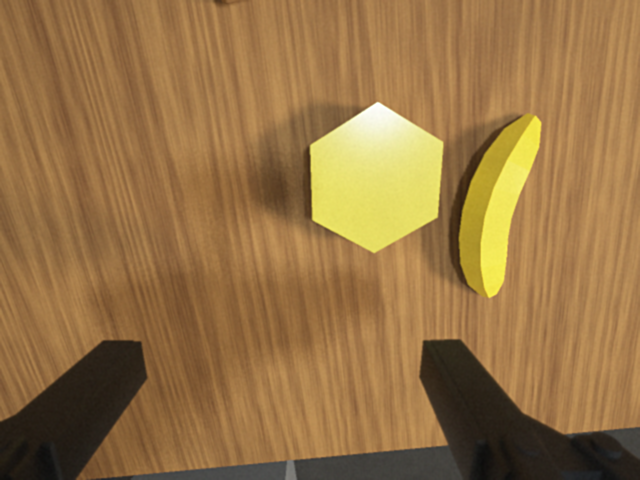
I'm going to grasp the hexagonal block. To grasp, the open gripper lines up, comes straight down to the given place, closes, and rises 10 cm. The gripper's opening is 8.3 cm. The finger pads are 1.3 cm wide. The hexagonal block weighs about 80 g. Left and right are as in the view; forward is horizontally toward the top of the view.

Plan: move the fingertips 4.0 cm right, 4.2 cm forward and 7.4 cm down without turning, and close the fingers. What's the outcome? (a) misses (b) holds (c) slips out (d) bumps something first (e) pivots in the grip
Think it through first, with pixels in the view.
Open fingertips: [291, 185] and [466, 186]
Their height above the table: 3.3 cm
Way in: clear.
Between the pads: nothing. They close 0.8 cm short of it.
Answer: a

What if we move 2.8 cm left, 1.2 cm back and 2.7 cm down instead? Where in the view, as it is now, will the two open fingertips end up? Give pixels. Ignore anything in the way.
[111, 343] and [326, 342]

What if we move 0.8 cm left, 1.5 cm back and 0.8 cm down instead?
[140, 383] and [386, 382]

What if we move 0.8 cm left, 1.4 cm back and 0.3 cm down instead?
[132, 389] and [390, 388]
